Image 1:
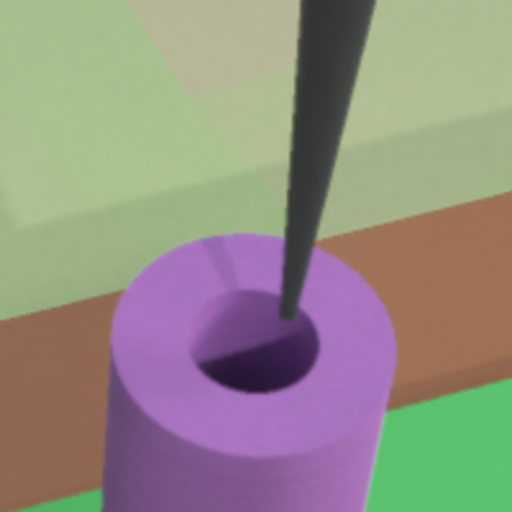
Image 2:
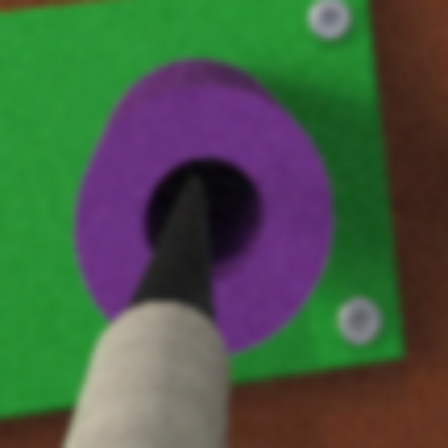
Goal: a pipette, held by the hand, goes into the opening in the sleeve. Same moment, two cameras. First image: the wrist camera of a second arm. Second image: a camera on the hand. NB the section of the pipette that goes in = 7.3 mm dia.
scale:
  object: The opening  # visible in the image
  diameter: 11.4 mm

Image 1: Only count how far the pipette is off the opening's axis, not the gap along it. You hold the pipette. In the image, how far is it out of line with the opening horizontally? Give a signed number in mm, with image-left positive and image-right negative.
-2.5 mm

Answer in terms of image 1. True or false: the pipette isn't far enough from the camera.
True

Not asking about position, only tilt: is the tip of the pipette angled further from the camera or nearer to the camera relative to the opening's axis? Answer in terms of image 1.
Nearer

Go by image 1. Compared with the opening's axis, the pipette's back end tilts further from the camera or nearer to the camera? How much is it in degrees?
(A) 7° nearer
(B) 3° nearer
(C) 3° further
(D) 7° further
D

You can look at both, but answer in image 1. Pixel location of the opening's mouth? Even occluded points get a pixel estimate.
(253, 341)

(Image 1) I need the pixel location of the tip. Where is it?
(287, 315)

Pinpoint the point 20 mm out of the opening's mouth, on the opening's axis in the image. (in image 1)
(274, 186)

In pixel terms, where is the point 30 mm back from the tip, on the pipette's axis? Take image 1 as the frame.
(334, 24)

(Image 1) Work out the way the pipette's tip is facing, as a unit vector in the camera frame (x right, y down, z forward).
[-0.02, 0.72, 0.70]

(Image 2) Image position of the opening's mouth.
(204, 220)

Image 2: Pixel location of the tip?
(194, 186)

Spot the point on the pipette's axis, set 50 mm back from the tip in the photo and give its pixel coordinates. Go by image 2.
(157, 389)

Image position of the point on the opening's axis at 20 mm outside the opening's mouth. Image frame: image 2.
(209, 254)

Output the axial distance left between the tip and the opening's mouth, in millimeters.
8.2 mm

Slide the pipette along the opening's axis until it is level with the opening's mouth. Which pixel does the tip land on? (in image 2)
(193, 175)

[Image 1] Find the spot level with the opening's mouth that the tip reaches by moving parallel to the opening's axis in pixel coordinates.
(278, 375)
